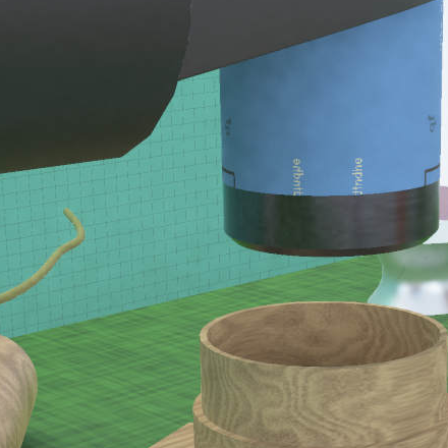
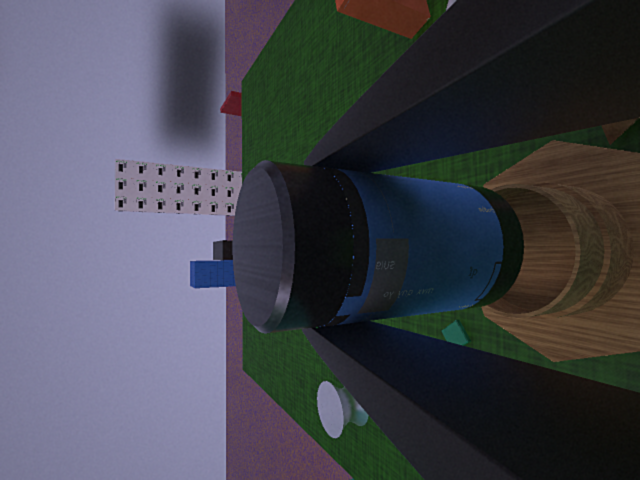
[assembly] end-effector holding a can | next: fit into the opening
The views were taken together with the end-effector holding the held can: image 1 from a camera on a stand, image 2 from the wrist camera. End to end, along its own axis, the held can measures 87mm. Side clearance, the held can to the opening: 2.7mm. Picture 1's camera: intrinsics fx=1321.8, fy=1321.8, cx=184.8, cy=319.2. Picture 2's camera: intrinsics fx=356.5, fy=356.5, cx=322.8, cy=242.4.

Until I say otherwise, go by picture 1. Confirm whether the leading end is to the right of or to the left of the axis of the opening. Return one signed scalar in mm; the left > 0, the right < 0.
-1.8

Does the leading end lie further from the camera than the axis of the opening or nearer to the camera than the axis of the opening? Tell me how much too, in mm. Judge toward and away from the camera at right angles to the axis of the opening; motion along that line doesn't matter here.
nearer, 0.6 mm

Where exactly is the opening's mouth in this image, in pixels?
[322, 332]

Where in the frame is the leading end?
[330, 235]

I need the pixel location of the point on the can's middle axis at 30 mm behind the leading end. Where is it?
[329, 97]

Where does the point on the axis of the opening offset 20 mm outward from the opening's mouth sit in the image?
[322, 244]

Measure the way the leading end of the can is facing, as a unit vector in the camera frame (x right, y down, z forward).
[0.03, 0.96, 0.26]

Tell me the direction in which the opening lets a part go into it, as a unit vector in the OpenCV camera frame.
[0.03, 0.96, 0.26]

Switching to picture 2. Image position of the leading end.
[468, 246]

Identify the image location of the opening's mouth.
[506, 250]

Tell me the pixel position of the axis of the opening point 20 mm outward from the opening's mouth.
[474, 250]

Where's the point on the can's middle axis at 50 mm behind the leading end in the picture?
[363, 246]

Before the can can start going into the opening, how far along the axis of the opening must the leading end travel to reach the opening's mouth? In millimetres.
22.1 mm

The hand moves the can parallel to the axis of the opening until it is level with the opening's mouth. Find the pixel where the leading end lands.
[504, 246]

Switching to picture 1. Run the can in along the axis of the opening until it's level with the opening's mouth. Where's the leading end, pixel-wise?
[330, 332]
